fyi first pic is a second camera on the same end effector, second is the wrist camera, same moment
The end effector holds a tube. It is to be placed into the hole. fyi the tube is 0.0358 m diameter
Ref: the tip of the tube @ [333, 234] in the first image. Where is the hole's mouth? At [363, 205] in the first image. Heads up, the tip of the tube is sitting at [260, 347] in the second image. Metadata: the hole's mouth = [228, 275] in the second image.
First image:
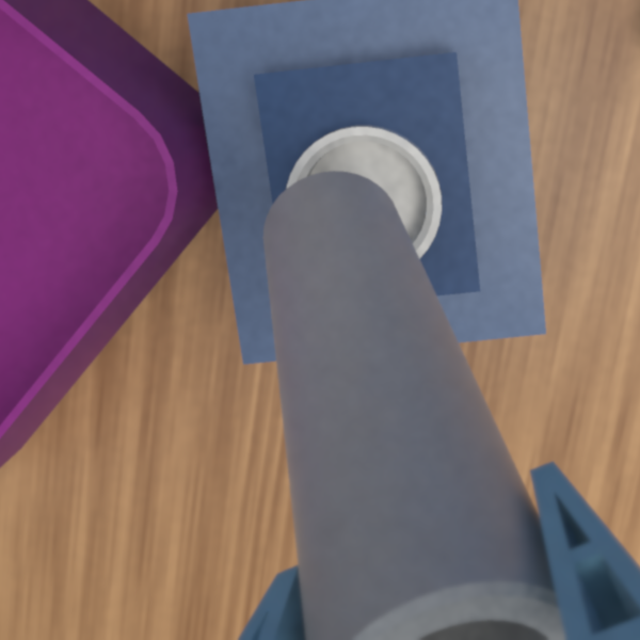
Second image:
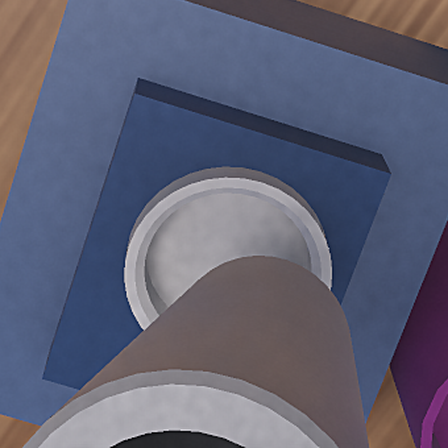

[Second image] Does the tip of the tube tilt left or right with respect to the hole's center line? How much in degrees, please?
Right, 4°
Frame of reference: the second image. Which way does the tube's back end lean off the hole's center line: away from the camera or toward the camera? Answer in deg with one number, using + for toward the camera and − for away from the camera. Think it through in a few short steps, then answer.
If it were straight, the tube would be seen about 28° from end-on
It's seen about 9° from end-on
Its back end leans 28 - 9 = 19° toward the camera, so its tip points away from the camera
Answer: 19
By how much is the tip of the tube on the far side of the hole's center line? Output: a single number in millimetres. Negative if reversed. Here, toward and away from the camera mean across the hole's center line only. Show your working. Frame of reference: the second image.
Tip at [260, 347], hole at [228, 275]
Gap along the axis ≈ 33.3 mm
Pushed straight in, it lands at [252, 276]
Its miss has a component of 2.1 px away from the camera
Scale that way ≈ 4.1 px/mm
Offset = 2.1 / 4.1 = 0.5 mm
Answer: 0.5
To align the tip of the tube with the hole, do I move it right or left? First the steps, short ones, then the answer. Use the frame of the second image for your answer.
Tip at [260, 347], hole at [228, 275]
Gap along the axis ≈ 33.3 mm
Pushed straight in, it lands at [252, 276]
Its miss has a component of 24.4 px right
Scale that way ≈ 4.43 px/mm
Offset = 24.4 / 4.43 = 5.5 mm
Answer: Left
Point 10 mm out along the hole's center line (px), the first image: [360, 211]
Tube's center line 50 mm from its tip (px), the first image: [362, 339]
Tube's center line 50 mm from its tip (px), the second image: [243, 398]
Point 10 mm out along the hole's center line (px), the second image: [229, 295]
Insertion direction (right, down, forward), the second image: [0.00, -0.23, 0.97]
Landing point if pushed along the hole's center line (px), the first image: [346, 212]
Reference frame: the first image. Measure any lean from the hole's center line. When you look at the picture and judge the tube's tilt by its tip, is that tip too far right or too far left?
The tip is too far left.
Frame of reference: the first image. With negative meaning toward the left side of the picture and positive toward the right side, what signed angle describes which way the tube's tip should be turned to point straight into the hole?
+13°
